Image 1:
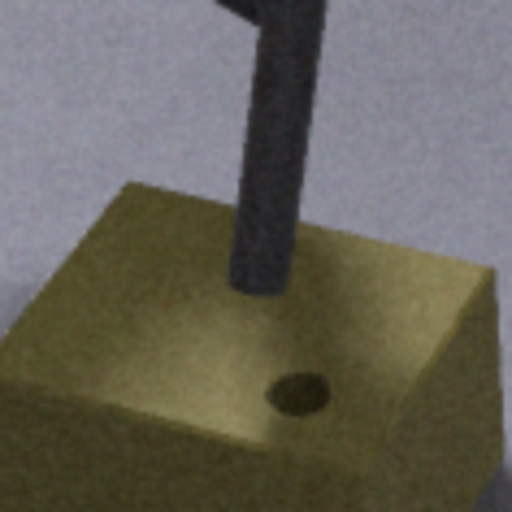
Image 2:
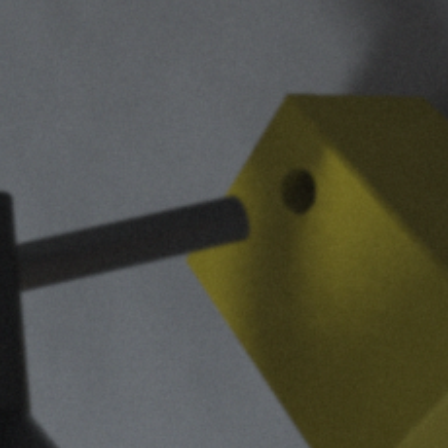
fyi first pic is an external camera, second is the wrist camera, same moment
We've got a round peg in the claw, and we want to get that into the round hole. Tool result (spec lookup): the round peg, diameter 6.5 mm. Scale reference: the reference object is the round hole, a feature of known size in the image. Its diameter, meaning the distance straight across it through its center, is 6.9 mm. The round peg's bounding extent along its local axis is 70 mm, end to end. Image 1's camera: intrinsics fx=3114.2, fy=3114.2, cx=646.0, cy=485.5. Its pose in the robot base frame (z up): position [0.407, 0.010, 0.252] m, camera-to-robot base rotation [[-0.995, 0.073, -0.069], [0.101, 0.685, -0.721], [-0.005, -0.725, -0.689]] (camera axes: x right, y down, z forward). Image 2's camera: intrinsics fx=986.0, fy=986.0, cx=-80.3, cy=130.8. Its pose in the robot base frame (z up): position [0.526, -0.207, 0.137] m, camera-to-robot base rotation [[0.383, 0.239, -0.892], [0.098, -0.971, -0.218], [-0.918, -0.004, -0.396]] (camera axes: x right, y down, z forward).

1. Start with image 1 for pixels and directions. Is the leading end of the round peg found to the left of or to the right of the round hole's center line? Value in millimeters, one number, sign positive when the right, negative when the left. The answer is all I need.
-3.1
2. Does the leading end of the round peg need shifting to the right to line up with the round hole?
Yes
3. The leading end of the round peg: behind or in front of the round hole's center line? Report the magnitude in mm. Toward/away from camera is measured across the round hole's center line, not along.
2.9 mm behind
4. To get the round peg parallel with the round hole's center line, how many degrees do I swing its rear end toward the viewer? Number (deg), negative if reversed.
15
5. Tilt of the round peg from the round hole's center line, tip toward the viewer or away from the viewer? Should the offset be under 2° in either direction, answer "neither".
Toward
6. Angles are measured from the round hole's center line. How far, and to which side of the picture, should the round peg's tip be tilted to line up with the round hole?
13° to the right
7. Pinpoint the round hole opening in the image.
(299,392)
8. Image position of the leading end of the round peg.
(257,284)
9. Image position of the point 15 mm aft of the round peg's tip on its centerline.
(275,151)
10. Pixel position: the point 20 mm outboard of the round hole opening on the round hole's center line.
(283,247)
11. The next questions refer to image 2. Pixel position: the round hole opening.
(297,190)
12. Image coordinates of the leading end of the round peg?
(238,218)
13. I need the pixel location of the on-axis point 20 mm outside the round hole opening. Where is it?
(186,193)
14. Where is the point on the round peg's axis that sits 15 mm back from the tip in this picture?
(136,241)
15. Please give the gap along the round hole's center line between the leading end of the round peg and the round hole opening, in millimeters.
13.2
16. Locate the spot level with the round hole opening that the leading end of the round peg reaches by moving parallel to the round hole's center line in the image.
(310,215)
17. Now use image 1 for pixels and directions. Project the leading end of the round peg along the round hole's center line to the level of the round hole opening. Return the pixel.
(269,378)
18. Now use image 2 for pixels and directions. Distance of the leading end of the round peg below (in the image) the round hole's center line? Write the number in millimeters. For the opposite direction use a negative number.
3.6
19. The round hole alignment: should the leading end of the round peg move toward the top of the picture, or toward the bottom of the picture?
Up
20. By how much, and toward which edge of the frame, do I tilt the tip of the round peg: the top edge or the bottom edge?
10° toward the bottom edge
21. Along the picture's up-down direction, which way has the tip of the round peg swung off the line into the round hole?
Upward
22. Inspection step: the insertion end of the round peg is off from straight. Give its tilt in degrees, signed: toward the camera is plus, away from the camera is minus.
17°
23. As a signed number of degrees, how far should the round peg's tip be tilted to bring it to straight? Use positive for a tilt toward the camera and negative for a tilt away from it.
-17°
